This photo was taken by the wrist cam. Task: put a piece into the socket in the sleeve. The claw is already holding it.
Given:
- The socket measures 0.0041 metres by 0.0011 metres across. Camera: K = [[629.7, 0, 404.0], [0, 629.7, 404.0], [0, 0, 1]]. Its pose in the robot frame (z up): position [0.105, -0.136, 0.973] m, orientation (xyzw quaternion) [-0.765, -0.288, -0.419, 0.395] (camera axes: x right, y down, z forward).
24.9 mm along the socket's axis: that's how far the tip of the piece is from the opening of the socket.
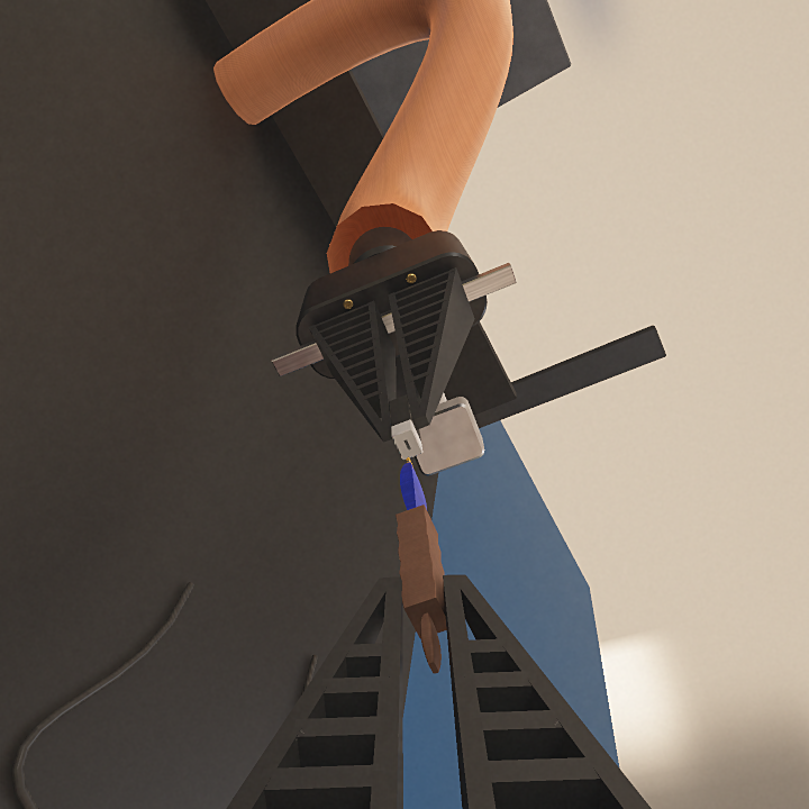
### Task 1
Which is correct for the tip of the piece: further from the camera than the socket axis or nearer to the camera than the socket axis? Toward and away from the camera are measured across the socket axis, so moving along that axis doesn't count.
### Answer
Nearer
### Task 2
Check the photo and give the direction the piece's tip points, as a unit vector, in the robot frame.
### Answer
[0.00, 0.98, -0.19]
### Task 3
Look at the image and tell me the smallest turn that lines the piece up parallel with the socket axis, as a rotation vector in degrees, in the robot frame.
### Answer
[0, 0, 0]
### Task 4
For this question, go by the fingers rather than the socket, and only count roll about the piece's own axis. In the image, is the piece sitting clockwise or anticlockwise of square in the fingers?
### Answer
anticlockwise
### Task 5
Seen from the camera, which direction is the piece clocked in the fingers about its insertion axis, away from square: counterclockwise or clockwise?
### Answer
counterclockwise
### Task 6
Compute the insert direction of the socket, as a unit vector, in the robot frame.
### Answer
[0.00, 0.98, -0.19]
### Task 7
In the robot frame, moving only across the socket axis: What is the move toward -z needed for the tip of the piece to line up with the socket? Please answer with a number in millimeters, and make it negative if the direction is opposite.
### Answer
3.7
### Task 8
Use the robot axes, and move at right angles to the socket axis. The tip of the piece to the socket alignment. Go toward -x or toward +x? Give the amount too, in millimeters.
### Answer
+x, 9.0 mm
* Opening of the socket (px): (407, 444)
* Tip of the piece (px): (409, 459)
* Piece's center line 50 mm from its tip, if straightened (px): (423, 578)
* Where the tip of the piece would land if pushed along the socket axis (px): (404, 419)
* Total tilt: 0°
